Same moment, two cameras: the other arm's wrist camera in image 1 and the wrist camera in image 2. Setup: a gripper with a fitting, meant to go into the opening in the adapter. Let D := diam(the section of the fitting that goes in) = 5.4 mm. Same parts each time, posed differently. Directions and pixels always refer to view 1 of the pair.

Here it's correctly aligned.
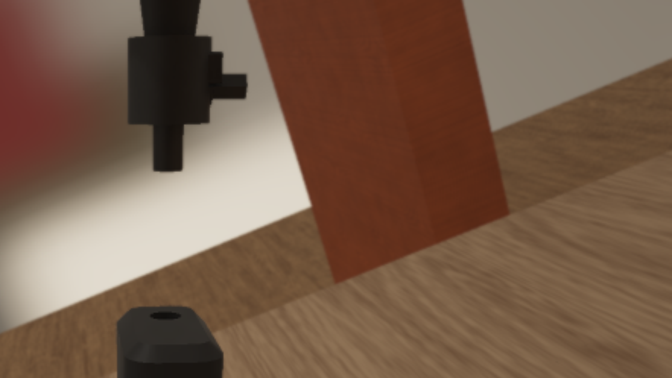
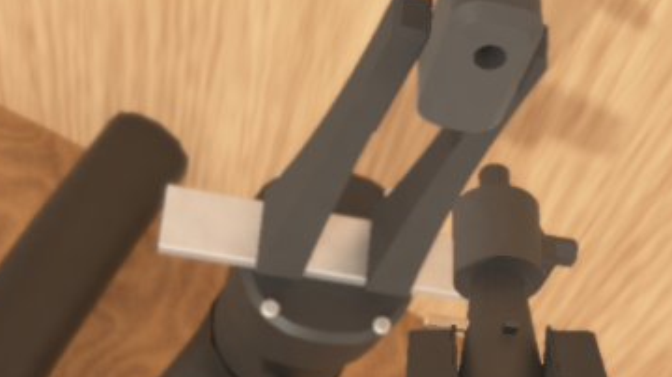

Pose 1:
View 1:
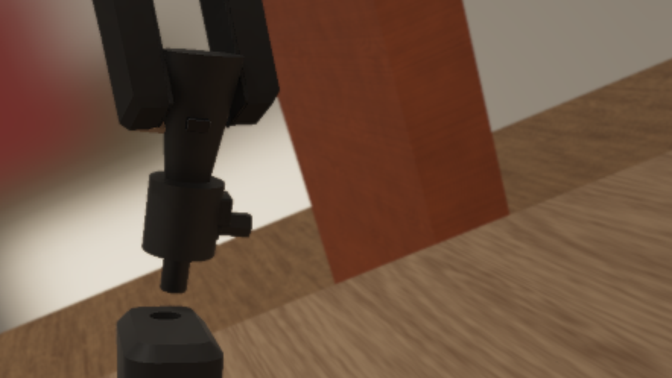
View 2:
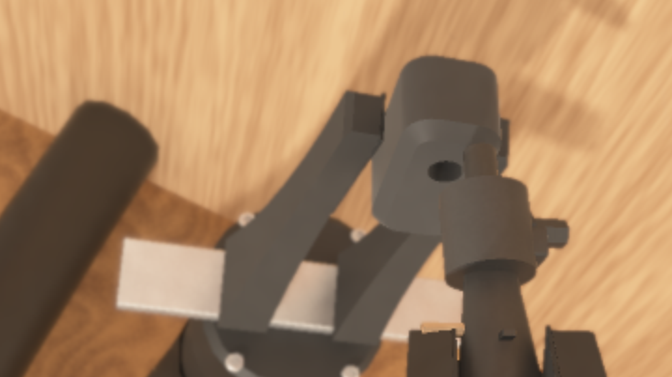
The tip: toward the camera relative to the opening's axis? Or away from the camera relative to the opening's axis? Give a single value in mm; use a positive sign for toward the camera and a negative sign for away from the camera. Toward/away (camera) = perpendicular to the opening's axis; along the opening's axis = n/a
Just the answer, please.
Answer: -11

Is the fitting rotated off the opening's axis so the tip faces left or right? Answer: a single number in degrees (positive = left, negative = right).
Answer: +6

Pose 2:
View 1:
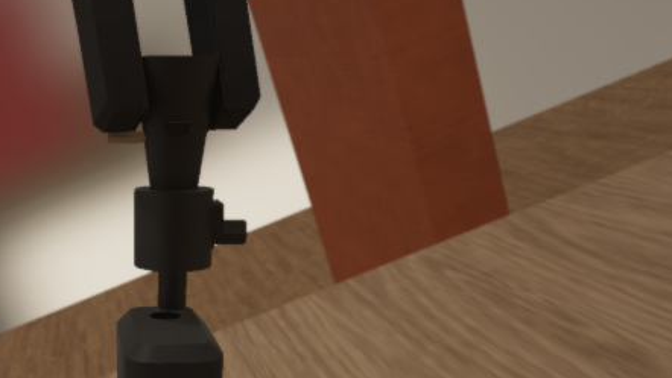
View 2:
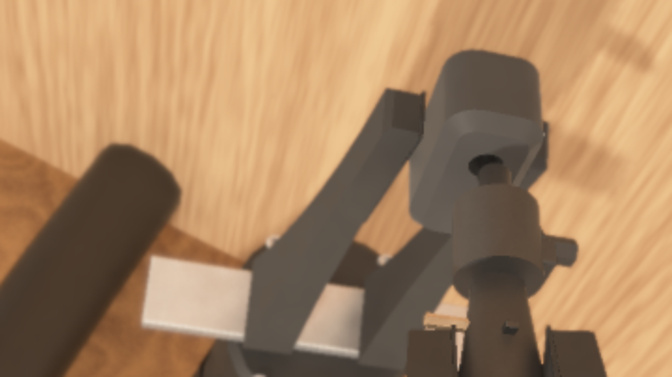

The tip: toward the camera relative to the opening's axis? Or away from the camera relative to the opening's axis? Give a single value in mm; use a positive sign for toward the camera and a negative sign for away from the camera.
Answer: -1

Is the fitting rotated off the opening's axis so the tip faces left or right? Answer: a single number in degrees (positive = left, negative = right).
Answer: 0
